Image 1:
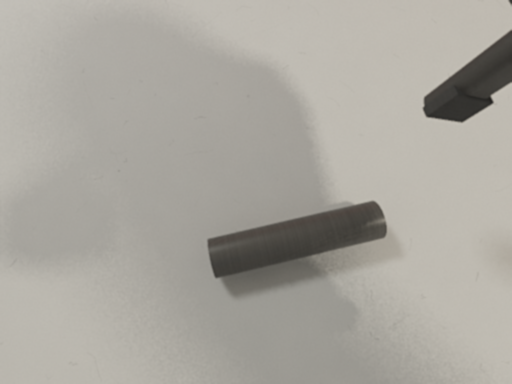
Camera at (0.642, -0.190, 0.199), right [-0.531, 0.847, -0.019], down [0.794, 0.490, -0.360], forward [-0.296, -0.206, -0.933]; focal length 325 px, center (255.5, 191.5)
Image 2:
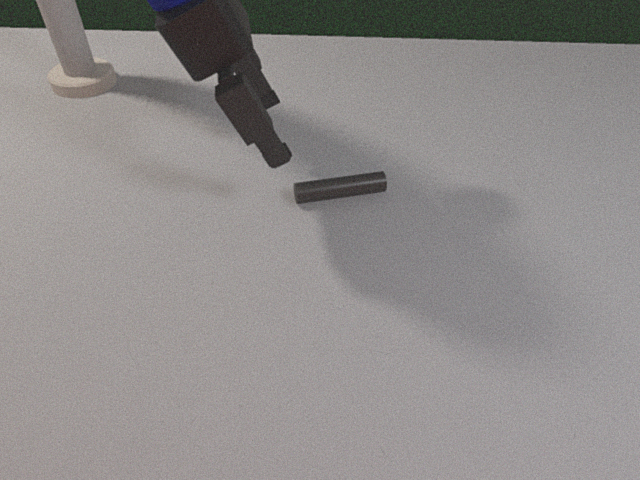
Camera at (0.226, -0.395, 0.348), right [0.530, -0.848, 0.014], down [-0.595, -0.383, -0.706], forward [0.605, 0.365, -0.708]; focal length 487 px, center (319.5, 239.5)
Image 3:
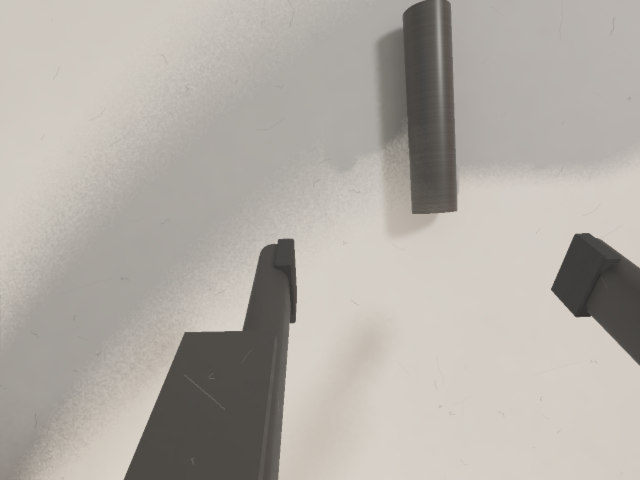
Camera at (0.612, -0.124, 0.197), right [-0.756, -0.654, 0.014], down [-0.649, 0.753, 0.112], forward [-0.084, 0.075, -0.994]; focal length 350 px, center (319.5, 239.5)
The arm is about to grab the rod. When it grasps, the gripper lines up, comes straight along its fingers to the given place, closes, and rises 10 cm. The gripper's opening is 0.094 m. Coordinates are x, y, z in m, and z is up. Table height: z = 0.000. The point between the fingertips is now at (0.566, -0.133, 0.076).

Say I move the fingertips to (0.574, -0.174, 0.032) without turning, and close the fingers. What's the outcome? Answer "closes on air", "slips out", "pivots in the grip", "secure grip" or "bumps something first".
closes on air

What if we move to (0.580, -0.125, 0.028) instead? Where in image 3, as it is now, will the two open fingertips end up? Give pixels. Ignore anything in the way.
(268, 243) and (461, 239)

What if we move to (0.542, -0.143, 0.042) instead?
(354, 272) and (560, 268)

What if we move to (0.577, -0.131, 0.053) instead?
(275, 245) and (502, 241)

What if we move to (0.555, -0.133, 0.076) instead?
(320, 289) and (583, 283)

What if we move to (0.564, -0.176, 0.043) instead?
(366, 184) and (580, 180)
